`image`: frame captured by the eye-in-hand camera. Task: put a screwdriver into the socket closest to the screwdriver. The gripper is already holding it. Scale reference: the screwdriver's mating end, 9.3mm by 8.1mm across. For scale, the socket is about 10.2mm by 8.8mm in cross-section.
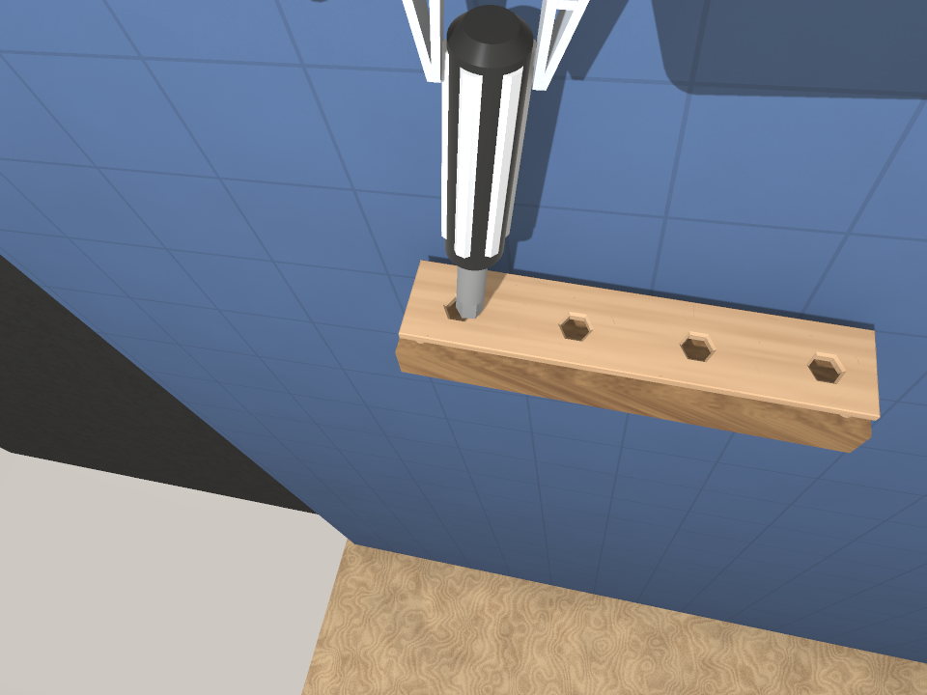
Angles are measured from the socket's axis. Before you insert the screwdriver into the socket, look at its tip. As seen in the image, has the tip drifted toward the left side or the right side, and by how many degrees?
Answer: The left side, 5 degrees
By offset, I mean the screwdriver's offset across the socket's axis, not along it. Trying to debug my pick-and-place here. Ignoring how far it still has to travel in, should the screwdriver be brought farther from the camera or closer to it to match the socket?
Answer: Farther
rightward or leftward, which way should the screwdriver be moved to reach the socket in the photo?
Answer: leftward
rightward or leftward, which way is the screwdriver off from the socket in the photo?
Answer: rightward
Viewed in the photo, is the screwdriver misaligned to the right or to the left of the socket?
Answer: Right
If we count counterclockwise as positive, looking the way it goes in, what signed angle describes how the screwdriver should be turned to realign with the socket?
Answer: -9°
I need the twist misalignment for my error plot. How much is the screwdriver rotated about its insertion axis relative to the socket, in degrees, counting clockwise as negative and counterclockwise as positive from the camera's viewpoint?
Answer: 9°
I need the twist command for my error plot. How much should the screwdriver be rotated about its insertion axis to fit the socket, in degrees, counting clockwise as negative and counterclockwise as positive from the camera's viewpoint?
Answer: -9°
